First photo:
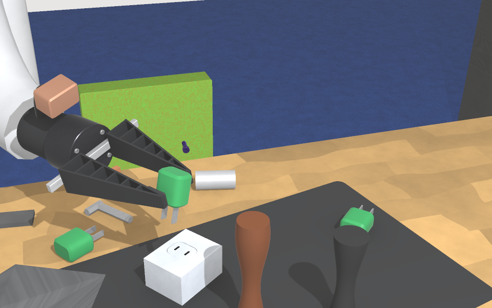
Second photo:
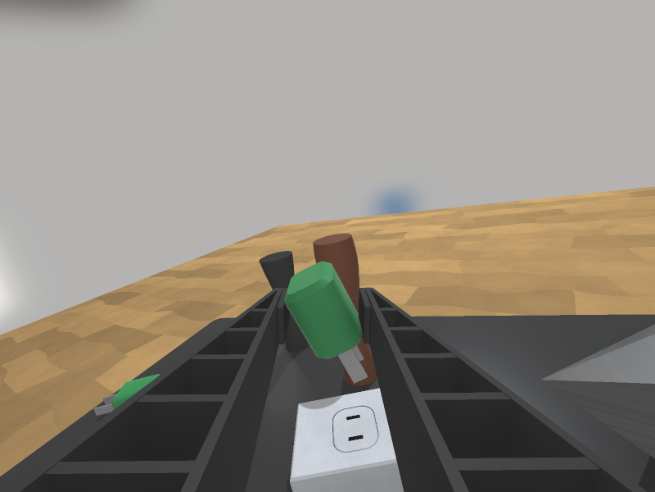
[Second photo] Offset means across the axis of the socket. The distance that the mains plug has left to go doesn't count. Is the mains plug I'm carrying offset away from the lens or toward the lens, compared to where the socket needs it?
It's offset toward the lens.
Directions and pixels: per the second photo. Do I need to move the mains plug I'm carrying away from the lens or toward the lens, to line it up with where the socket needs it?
I need to move it away from the lens.
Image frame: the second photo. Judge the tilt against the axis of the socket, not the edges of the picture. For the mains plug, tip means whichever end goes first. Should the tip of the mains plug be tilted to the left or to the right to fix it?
The tip should be tilted to the left.
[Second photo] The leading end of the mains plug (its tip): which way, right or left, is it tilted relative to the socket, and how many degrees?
Right, 15°
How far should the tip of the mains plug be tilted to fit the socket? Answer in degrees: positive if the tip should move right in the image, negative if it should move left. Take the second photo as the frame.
-15°
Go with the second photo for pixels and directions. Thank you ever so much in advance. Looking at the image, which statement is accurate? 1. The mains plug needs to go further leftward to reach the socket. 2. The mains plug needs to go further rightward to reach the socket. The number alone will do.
1
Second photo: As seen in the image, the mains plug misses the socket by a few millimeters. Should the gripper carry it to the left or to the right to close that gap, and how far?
To the left, 7.9 mm
